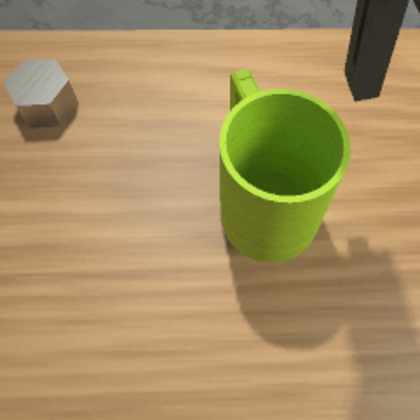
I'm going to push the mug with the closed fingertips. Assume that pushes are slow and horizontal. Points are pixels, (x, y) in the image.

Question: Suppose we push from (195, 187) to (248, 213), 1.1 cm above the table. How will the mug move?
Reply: It slides, and turns counterclockwise by about 30° (seen from above).
